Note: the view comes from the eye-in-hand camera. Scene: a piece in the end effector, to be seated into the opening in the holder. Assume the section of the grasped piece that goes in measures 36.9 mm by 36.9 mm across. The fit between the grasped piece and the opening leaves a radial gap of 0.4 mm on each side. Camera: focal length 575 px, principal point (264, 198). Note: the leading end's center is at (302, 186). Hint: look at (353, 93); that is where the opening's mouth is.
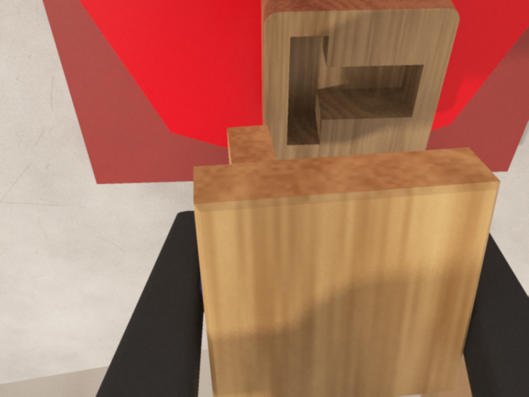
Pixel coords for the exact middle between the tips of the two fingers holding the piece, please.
(325, 222)
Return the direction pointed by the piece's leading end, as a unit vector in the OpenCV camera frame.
[-0.11, -0.51, 0.85]
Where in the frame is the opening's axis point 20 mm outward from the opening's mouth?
(364, 138)
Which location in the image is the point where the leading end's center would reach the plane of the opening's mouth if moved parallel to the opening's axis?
(292, 112)
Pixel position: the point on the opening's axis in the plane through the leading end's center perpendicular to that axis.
(371, 167)
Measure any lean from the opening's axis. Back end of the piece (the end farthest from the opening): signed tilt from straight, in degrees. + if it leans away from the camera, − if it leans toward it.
-13°
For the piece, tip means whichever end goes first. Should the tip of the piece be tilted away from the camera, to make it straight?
No
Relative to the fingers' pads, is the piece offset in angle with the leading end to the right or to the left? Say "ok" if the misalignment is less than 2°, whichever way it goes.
left
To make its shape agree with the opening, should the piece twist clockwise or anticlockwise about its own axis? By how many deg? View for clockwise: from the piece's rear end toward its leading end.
0°
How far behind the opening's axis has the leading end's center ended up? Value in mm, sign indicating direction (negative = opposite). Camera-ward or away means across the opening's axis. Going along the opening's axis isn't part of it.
+2.2
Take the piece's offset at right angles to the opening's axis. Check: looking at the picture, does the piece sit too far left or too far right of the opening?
Too far left
